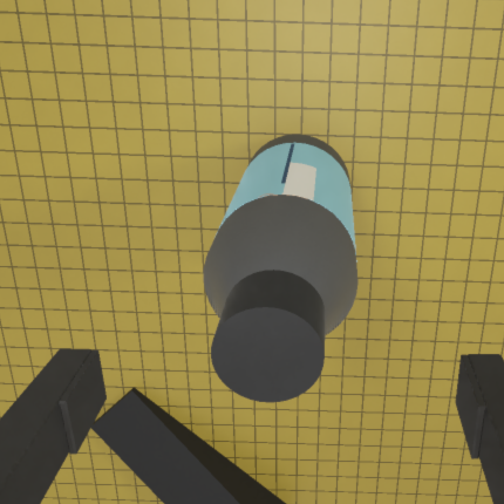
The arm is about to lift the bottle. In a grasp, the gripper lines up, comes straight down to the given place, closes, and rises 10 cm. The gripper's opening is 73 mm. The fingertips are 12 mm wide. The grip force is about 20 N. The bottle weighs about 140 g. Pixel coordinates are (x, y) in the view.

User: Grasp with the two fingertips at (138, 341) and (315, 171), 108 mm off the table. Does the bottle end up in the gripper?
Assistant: No
